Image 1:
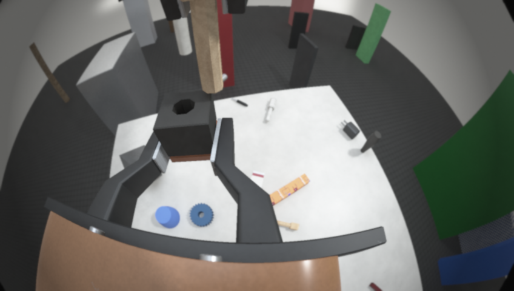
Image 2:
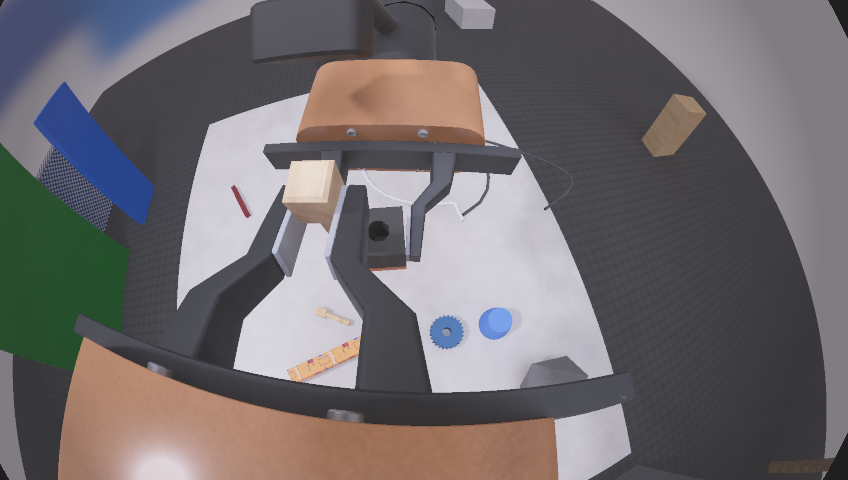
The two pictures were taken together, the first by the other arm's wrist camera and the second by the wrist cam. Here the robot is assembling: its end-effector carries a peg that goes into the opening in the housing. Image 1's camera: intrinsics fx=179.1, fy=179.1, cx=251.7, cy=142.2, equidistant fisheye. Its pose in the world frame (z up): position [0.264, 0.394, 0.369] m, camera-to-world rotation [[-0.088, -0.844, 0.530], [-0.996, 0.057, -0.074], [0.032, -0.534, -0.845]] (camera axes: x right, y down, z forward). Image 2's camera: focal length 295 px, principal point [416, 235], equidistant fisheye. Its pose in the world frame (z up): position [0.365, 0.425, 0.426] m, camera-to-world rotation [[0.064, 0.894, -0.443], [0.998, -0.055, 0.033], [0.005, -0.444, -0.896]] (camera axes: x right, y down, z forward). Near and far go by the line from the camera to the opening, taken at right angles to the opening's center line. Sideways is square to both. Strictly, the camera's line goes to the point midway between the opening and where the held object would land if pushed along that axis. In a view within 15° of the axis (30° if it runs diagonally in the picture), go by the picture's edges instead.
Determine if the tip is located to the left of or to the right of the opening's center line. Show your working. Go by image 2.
Tip at [347, 242], opening at [377, 230]
Gap along the axis ≈ 3.0 mm
Pushed straight in, it lands at [349, 245]
Its miss has a component of 32.1 px to the left
Scale that way ≈ 2.52 px/mm
Offset = 32.1 / 2.52 = 12.7 mm
Answer: Left

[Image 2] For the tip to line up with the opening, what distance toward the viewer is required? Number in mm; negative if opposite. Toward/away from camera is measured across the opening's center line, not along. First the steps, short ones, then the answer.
Image 2: tip at [347, 242], opening at [377, 230]
Image 1: tip at [213, 88], opening at [183, 106]
Let g be the gap along the axis, d the offset away from image 2's camera, and s the offset to the right in image 2
s ≈ -12.7 mm
In image 2 it looks -1.1 mm out along the axis: 0.4 g + 0.91 d + 0.13 s = -1.1
In image 1 it looks 2.8 mm out along the axis: 0.79 g - 0.61 d = 2.8
Solving: g = 3.0 mm, d = -0.7 mm
Answer: -0.7

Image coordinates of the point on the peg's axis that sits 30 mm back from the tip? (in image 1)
[204, 9]

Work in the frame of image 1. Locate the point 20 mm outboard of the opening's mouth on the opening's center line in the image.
[169, 59]

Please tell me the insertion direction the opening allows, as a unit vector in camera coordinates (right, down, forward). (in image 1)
[-0.02, 0.60, 0.80]

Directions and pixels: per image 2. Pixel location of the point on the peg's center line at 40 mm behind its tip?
[317, 196]

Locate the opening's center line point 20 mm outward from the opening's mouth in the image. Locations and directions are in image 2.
[371, 208]

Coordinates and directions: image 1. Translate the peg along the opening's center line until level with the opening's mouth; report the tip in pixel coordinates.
[214, 94]

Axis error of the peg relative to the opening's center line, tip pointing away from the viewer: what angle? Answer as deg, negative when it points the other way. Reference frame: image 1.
-3
